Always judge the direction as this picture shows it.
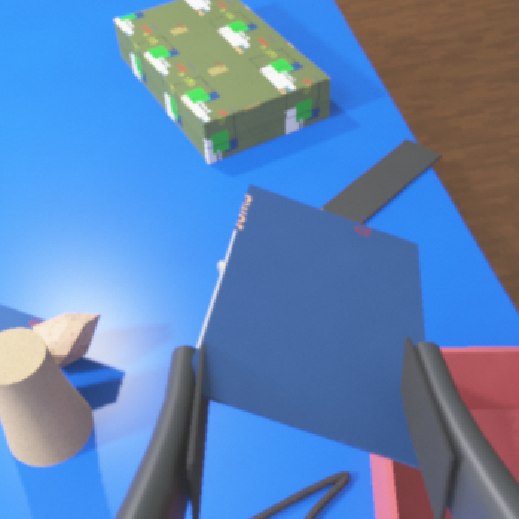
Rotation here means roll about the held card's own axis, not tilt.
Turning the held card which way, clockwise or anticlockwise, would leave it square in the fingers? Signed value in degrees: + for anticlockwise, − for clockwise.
18
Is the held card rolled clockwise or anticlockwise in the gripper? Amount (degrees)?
Clockwise, 18°
